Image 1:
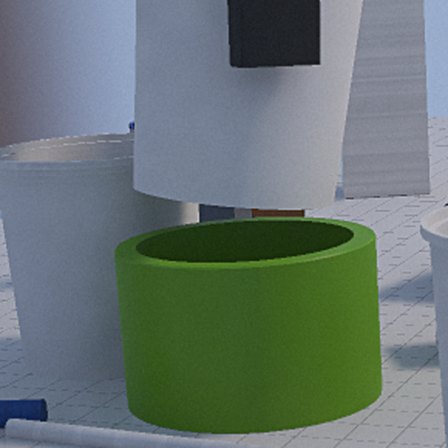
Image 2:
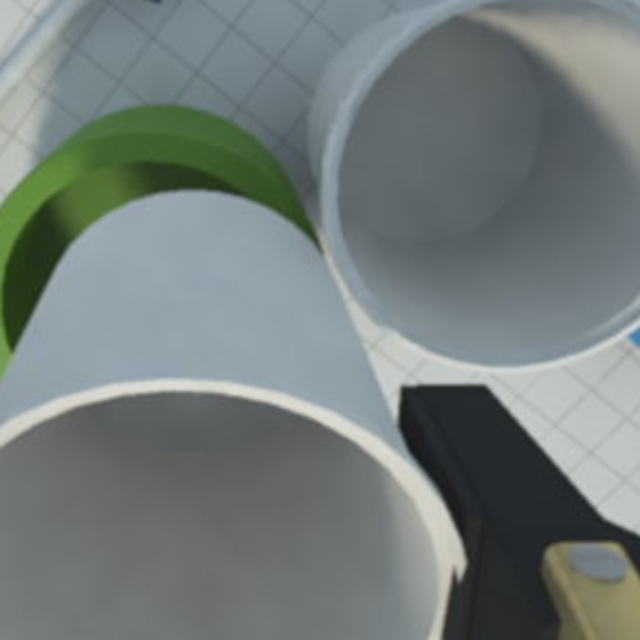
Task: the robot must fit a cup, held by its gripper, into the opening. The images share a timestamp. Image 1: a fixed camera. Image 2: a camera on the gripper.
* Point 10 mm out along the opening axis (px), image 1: (242, 199)

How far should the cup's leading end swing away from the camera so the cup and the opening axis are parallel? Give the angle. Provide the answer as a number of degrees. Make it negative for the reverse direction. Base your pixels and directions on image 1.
2

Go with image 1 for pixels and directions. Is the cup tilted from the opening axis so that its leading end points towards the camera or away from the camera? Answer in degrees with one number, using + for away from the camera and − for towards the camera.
-2
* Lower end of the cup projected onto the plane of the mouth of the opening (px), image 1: (236, 235)
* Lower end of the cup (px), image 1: (233, 194)
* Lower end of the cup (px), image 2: (193, 332)
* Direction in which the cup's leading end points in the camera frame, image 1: [-0.09, 0.97, 0.23]

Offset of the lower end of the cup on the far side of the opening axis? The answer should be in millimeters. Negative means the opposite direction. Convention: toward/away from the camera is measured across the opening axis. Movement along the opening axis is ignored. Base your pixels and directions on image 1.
7.5
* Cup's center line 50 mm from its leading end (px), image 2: (185, 553)
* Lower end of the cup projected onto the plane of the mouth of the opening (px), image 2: (194, 311)
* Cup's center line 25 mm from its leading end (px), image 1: (241, 92)
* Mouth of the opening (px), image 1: (244, 240)
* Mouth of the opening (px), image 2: (150, 311)

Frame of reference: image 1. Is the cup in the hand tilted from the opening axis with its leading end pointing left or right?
Left
